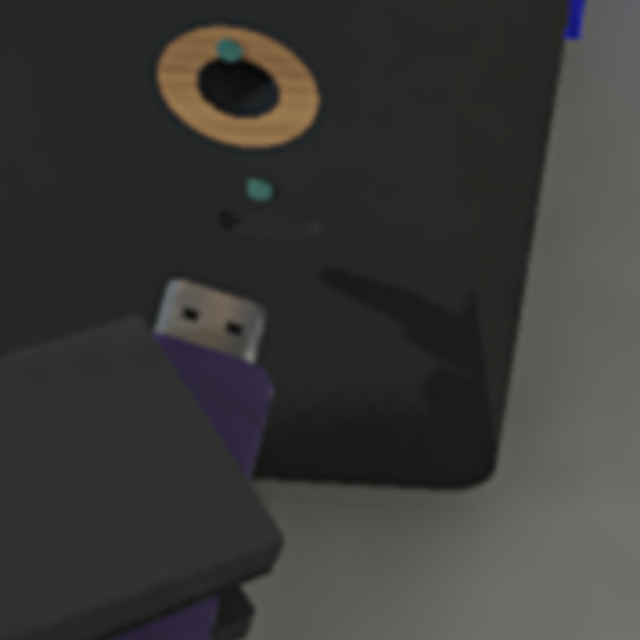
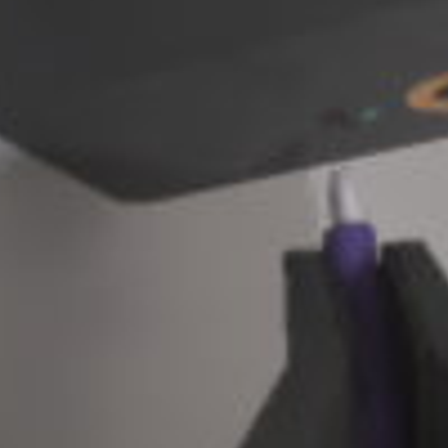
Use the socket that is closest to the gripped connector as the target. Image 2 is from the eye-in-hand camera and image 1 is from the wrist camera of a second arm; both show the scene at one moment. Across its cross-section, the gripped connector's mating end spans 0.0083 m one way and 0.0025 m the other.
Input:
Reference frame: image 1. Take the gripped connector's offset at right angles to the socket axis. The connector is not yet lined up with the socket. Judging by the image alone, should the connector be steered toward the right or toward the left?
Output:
Toward the right
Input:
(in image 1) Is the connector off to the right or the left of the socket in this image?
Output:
The left
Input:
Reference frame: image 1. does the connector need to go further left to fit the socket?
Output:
no
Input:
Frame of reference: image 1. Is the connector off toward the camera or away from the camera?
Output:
away from the camera
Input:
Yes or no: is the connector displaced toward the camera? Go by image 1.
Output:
No
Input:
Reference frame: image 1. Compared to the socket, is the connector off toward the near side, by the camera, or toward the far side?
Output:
Toward the far side, 0.8 mm.
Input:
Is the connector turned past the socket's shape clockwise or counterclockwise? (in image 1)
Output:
clockwise
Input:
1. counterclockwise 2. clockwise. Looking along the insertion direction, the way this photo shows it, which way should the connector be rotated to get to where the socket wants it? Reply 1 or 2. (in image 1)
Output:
1
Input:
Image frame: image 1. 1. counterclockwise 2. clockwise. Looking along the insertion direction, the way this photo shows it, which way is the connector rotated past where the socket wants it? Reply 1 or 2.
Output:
2
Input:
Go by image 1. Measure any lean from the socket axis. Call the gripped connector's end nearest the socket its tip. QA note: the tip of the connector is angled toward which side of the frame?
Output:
Right
